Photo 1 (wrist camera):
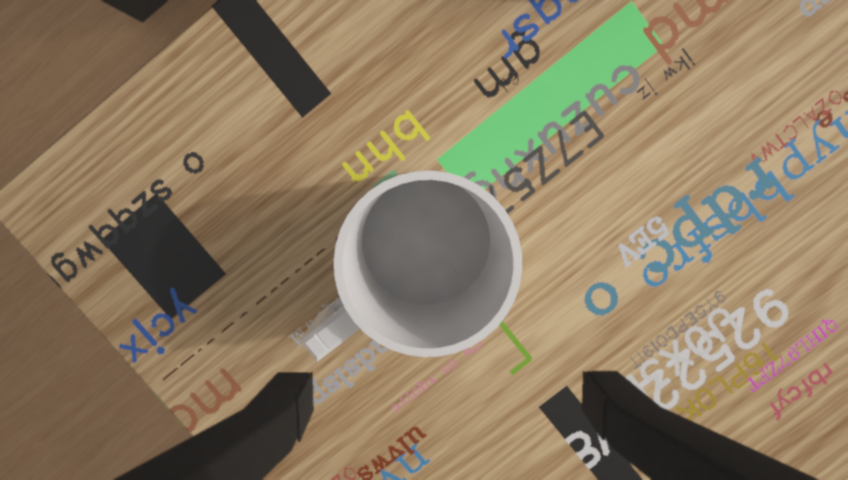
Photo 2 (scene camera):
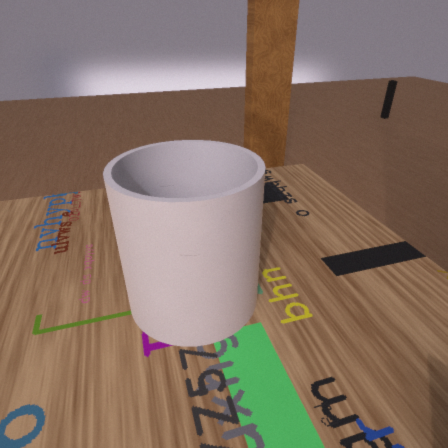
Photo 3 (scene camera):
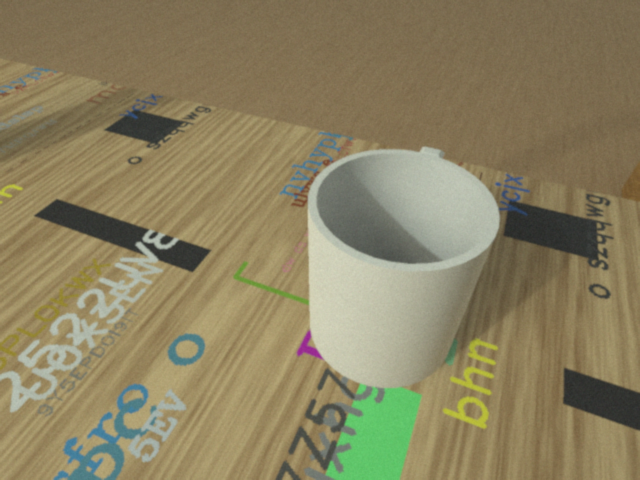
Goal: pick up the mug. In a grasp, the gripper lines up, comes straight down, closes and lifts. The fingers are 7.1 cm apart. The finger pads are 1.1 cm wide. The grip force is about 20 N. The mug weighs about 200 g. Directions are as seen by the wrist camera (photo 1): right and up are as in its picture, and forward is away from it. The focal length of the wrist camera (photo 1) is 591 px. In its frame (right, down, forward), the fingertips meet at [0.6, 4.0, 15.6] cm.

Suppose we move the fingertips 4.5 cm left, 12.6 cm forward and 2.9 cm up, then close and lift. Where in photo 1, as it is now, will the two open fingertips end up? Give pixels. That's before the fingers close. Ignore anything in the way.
[269, 262] and [418, 262]

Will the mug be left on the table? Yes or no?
No
